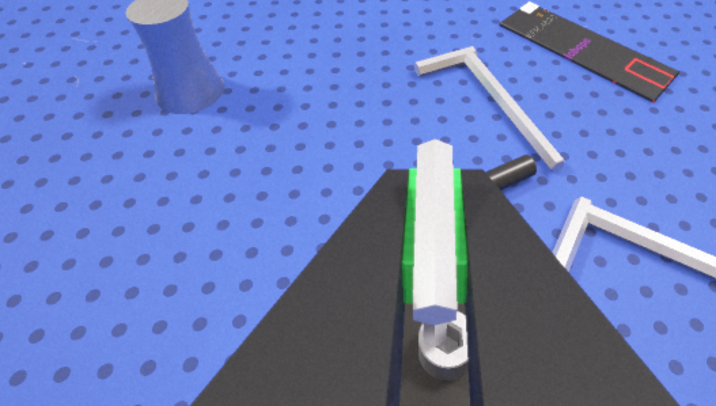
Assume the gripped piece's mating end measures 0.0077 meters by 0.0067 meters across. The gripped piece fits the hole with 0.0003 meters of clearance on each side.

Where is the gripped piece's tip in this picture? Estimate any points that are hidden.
(434, 334)
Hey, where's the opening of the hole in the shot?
(447, 336)
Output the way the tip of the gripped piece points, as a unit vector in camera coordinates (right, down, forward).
[0.00, 0.70, 0.71]
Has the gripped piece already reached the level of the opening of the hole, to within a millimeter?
yes
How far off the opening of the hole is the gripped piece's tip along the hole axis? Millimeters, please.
0.3 mm
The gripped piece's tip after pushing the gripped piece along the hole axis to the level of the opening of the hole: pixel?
(434, 334)
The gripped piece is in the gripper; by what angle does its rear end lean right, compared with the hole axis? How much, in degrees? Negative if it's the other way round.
-1.3
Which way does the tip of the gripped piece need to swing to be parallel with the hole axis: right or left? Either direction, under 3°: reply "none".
none
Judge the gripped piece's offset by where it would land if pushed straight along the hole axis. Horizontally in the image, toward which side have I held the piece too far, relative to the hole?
The left.
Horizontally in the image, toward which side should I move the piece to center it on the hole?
The right.
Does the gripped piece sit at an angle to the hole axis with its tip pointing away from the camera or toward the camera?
away
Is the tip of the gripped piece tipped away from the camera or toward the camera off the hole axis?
away
